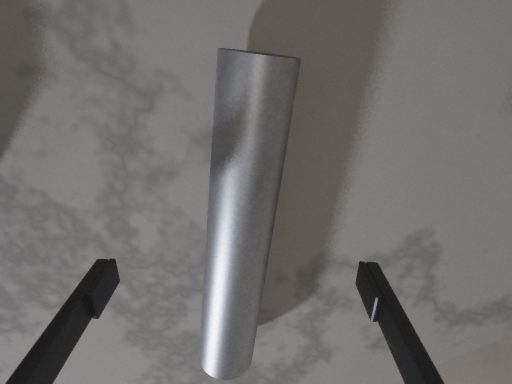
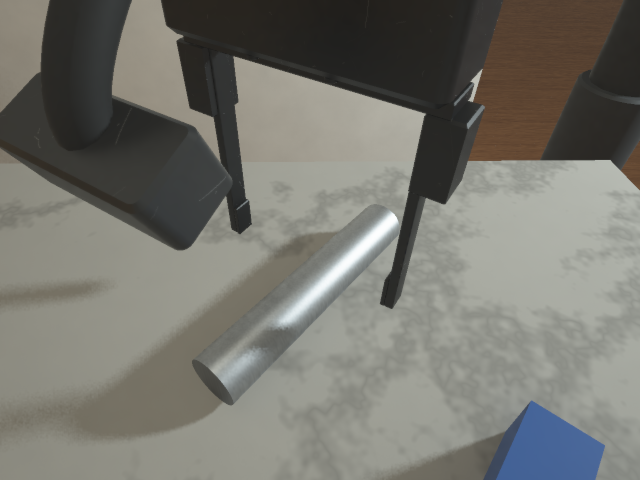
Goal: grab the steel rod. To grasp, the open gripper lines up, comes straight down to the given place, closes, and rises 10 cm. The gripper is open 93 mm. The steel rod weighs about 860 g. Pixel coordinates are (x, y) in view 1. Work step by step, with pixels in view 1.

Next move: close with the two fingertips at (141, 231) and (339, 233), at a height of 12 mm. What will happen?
Way in: clear.
The fingers overlap it by 18 mm from their tips.
Width at the pads: 30 mm
Once gripped, the pads press on it about 5° from head-on.
Weight: about 860 g
Center of mass: (238, 237), 1 mm horizontally from the middle of where it's gripped
The pads can hold that.
Answer: It's held firmly, and lifts cleanly.
